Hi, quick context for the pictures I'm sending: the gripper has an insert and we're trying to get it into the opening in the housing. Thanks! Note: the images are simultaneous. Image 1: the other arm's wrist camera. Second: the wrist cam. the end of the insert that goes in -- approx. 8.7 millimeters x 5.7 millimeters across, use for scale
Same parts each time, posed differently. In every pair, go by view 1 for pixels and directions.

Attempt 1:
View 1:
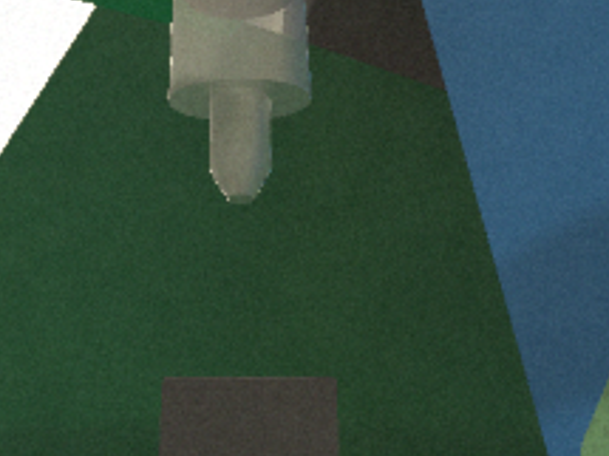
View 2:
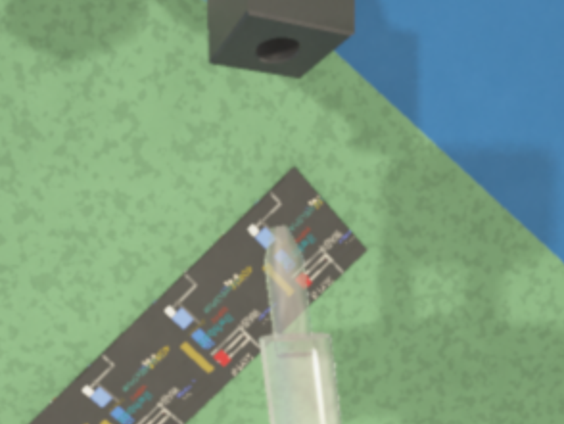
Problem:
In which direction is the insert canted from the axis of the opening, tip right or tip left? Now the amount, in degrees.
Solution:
1° right
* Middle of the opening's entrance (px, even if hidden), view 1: (249, 397)
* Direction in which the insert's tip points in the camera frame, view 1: [0.01, 0.87, -0.49]

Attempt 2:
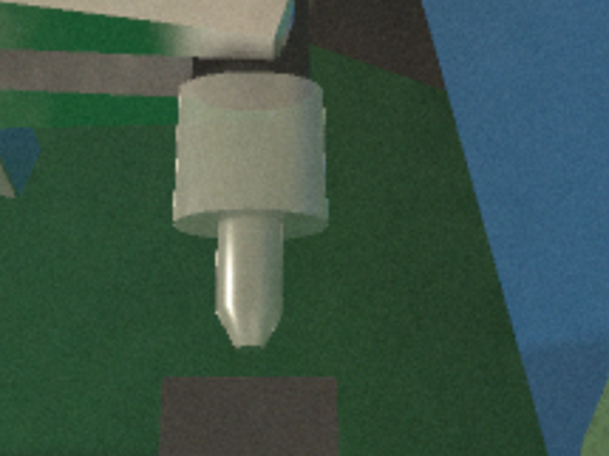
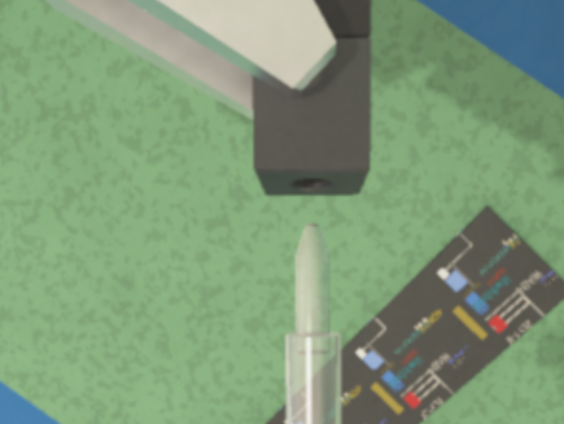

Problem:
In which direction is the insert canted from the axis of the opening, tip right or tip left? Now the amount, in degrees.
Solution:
0°
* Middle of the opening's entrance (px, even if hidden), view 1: (249, 397)
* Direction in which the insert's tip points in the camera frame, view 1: [-0.01, 0.92, -0.39]
